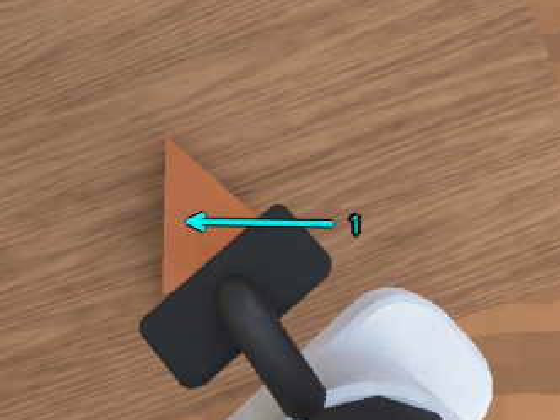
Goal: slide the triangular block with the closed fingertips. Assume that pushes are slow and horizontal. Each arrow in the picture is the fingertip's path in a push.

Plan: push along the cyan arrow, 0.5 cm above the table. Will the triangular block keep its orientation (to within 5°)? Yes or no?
No
